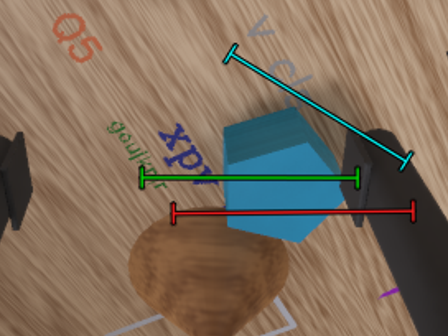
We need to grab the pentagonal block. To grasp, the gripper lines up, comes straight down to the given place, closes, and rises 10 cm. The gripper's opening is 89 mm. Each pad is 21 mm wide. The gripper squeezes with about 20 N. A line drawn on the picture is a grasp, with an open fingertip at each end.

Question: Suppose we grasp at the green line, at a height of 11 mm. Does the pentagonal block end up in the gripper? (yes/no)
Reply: yes
